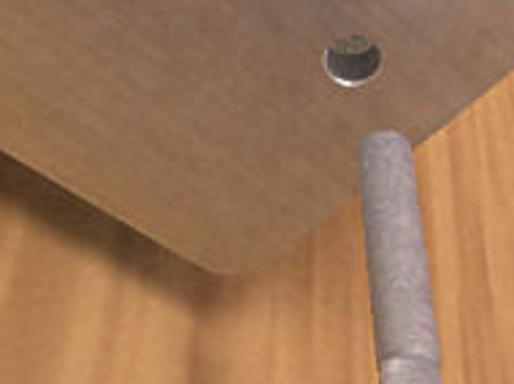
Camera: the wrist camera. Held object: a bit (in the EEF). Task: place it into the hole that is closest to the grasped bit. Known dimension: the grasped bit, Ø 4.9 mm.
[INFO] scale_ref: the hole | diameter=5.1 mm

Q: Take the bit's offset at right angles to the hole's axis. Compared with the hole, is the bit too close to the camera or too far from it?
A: Too far
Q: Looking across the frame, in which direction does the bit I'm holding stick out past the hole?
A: To the right.
